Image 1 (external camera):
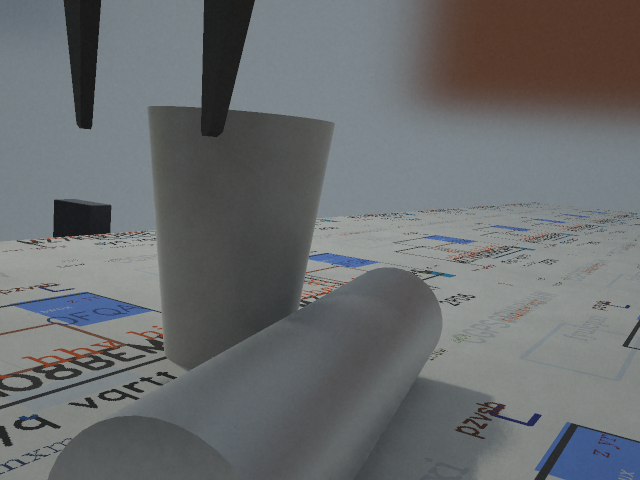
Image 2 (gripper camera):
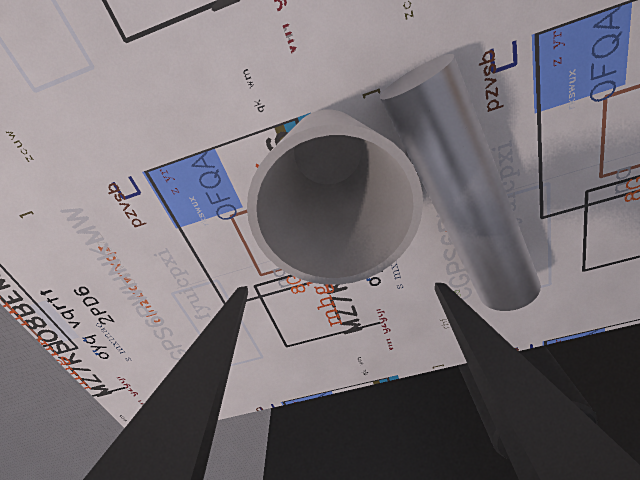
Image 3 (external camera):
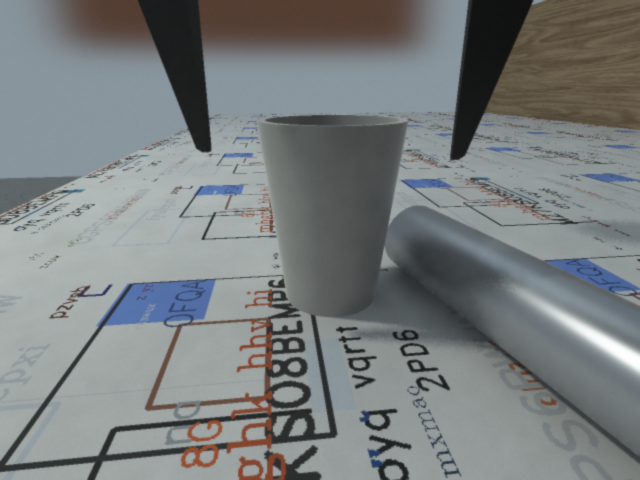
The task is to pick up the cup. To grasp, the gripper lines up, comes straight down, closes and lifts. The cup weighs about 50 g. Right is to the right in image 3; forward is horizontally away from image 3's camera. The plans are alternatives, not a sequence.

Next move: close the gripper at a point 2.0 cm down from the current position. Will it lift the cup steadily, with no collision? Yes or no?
No

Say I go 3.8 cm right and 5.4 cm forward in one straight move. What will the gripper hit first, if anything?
The cup

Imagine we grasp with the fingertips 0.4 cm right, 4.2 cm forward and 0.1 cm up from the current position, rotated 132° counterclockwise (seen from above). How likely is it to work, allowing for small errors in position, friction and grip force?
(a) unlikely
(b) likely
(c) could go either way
b
